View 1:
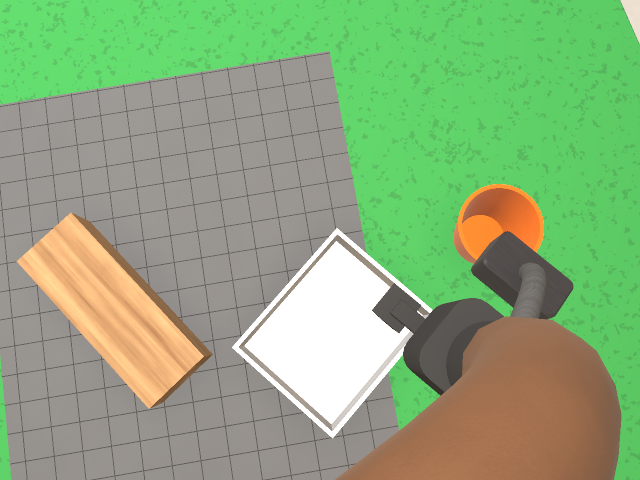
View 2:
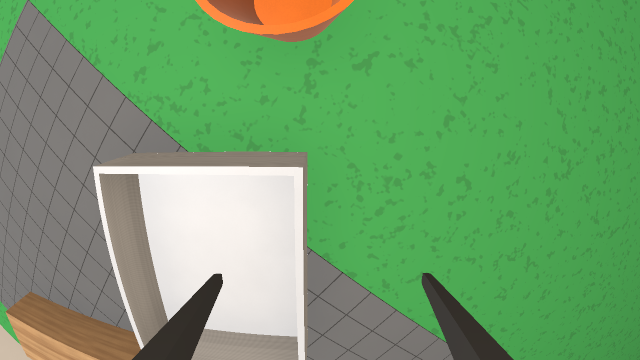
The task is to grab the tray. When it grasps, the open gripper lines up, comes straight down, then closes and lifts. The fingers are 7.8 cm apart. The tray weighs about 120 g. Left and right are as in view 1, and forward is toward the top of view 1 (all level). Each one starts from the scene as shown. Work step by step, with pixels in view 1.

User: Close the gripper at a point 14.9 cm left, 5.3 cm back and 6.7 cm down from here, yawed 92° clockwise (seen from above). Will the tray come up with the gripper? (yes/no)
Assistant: Open fingertips: (224, 441) and (282, 377)
Their height above the table: 1.4 cm
Way in: clear.
The fingers overlap it by 3.0 cm from their tips.
Width at the pads: 0.3 cm
Once gripped, the pads press on it head-on.
Weight: about 120 g
Center of mass: (334, 330), 7.0 cm horizontally from the middle of where it's gripped
The pads can hold that.
Answer: yes

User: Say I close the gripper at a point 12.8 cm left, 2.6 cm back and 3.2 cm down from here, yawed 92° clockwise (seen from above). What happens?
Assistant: Open fingertips: (242, 416) and (303, 348)
Their height above the table: 4.9 cm
Way in: clear.
Between the pads: nothing. They close 0.5 cm short of it.
Answer: The fingers miss it, and close on air.

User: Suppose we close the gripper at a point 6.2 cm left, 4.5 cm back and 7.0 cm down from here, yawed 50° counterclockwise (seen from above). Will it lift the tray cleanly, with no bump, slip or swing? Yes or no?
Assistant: Open fingertips: (306, 407) and (389, 392)
Their height above the table: 1.0 cm
Way in: a finger hits the tray at (305, 414).
Answer: No
